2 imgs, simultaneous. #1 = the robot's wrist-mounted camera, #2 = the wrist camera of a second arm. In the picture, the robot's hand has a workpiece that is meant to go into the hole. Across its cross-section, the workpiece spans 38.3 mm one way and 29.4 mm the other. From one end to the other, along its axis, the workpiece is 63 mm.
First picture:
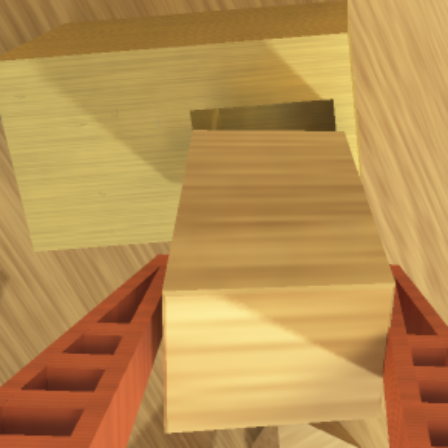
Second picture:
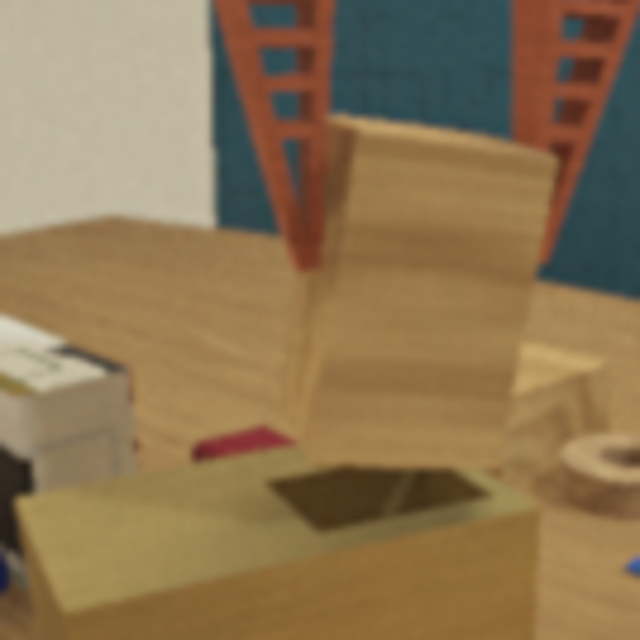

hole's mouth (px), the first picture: [267, 156]
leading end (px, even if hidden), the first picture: [267, 180]
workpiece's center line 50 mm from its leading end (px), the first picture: [275, 310]
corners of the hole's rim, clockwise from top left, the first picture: [189, 110], [333, 99], [342, 199], [205, 210]
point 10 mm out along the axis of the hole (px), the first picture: [263, 171]
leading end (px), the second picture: [385, 441]
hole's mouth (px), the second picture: [376, 488]
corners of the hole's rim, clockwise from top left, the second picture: [263, 481], [426, 450], [495, 496], [318, 533]
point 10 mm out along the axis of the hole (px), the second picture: [376, 443]
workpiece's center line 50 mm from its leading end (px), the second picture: [424, 198]
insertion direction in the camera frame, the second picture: [-0.02, 0.90, 0.44]
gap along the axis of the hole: 11.0 mm
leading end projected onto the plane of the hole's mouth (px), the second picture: [386, 491]
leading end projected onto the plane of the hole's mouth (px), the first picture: [272, 163]
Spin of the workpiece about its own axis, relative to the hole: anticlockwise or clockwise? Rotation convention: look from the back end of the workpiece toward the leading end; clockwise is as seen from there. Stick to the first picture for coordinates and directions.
clockwise
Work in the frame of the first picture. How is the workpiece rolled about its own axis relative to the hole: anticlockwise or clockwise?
clockwise
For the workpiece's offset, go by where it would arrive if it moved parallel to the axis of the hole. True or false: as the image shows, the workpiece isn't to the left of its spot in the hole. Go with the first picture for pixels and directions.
True
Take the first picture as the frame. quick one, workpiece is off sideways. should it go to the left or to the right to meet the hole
to the left
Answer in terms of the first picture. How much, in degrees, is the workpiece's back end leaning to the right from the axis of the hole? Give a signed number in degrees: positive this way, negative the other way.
9
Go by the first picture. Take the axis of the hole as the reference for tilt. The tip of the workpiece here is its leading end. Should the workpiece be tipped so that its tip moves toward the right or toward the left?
Its tip should move toward the right.
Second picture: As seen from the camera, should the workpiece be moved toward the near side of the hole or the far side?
far
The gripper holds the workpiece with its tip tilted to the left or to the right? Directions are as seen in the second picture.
The tip is tilted to the left.
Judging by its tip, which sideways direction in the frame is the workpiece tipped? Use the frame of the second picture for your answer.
Left
